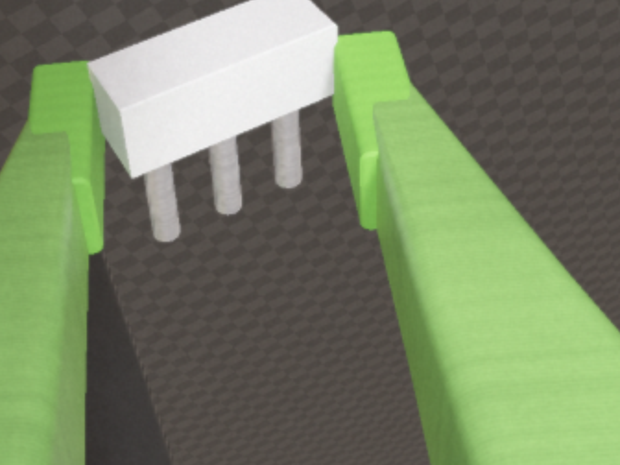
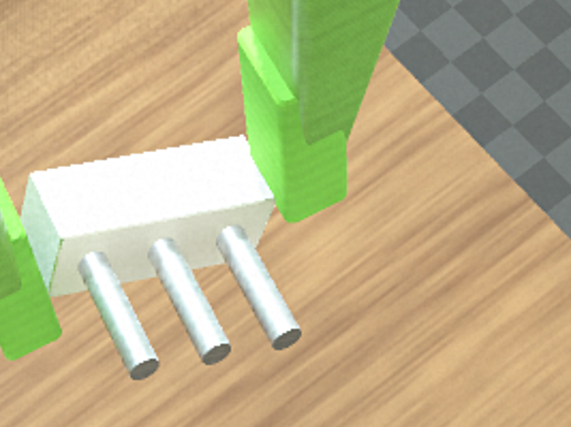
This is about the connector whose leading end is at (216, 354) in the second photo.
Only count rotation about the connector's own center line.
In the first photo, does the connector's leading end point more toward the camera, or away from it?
away

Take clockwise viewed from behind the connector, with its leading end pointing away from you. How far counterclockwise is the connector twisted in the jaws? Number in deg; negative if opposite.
24

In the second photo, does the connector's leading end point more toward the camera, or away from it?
toward
